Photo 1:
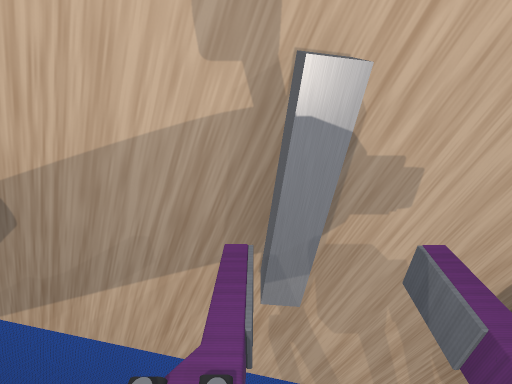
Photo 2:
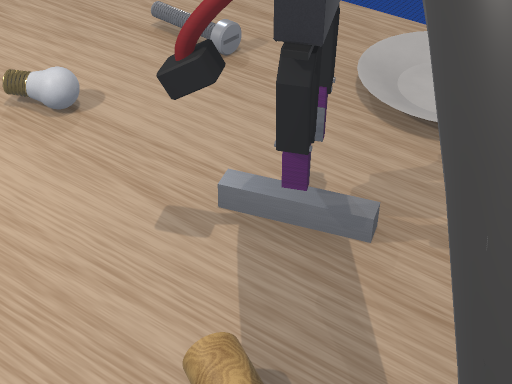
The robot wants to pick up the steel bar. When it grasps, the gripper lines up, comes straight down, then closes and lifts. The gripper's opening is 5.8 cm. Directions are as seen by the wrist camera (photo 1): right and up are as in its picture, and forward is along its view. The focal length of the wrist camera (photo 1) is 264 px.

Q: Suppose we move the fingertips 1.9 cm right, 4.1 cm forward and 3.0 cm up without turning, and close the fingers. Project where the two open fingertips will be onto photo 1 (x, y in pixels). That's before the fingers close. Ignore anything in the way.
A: [290, 185] and [399, 186]

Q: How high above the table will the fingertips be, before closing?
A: 0.1 cm

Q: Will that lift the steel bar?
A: No
